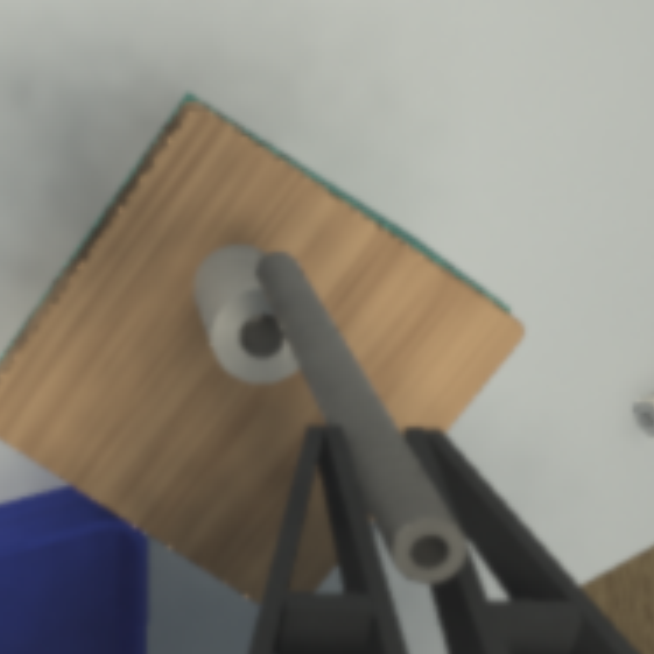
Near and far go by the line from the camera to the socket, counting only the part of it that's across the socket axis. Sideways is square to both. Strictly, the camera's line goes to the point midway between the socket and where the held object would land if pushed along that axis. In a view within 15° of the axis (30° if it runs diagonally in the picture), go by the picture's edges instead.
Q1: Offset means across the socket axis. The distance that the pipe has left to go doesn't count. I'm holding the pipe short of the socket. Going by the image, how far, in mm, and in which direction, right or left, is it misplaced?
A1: 7 mm, right

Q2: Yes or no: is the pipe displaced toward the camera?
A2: Yes

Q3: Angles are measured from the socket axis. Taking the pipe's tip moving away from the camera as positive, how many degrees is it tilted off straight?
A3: -1.9°
